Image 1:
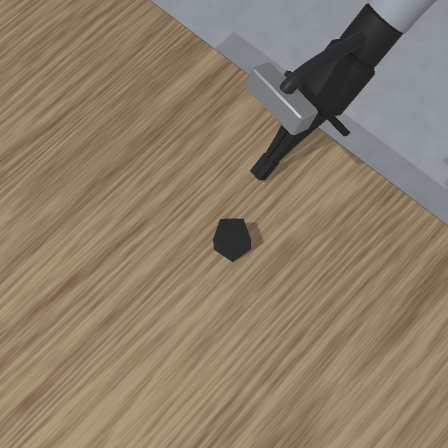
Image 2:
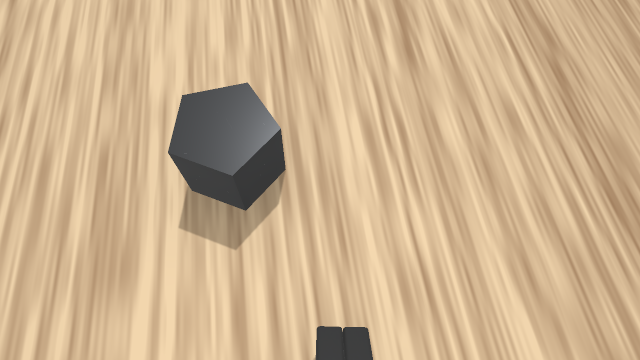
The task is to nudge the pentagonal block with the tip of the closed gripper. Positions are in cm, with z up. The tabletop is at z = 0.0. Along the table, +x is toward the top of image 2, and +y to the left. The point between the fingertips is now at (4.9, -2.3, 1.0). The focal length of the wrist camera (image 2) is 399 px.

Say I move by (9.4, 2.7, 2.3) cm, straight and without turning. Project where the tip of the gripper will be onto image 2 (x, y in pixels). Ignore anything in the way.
(269, 72)

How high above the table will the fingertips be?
3.3 cm

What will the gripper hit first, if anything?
The pentagonal block

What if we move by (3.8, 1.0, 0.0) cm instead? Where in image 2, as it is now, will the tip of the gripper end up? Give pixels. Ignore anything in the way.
(312, 234)

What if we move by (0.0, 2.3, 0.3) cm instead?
(272, 343)
